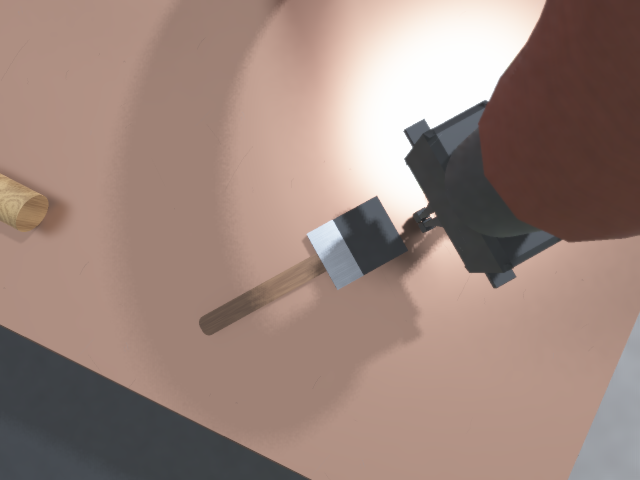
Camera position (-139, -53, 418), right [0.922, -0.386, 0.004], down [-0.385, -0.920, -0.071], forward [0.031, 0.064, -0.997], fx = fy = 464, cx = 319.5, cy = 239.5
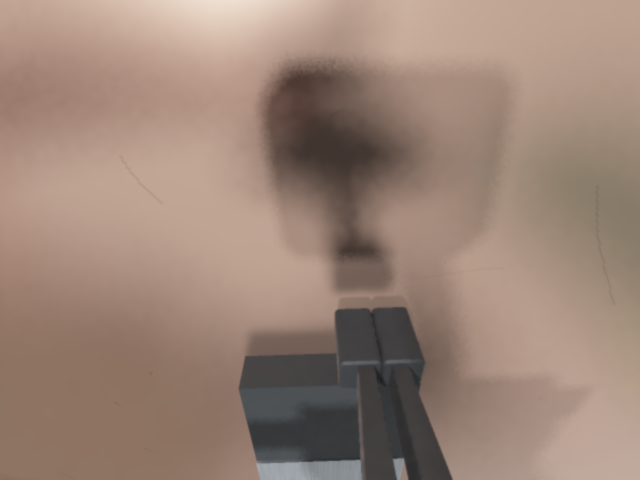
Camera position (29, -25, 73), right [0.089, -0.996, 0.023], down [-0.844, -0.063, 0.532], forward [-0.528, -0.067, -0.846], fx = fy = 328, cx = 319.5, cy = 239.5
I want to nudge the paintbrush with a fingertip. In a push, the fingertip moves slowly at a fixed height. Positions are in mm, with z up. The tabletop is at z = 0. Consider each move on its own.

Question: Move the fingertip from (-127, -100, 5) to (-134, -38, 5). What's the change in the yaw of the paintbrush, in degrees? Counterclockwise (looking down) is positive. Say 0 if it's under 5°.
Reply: 0

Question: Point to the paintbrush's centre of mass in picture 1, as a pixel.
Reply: (321, 262)

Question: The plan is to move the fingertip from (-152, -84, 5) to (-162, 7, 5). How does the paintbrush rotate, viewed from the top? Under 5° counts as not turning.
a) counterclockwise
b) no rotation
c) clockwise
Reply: c

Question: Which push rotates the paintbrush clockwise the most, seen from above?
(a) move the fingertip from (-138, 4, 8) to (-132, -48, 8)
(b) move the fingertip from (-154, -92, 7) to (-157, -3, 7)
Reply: (b)

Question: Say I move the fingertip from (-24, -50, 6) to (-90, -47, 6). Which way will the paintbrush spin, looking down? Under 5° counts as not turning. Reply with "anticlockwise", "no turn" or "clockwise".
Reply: no turn
